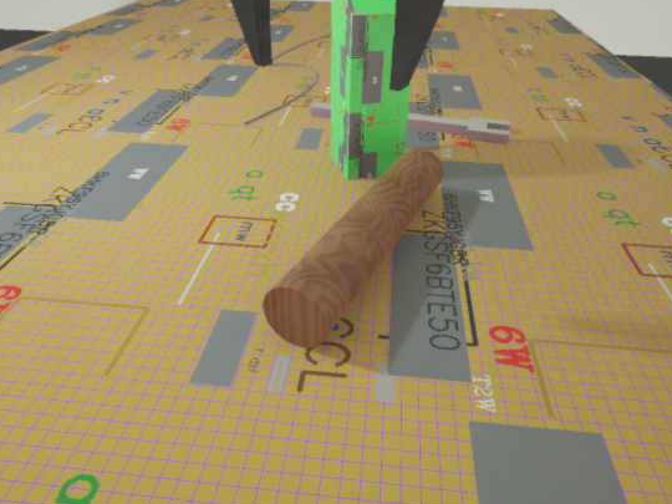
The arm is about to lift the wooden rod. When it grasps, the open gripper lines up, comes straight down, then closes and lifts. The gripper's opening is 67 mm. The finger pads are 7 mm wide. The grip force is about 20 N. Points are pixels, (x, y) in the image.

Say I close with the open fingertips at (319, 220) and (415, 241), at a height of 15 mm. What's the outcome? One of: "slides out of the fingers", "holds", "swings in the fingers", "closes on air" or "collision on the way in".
holds
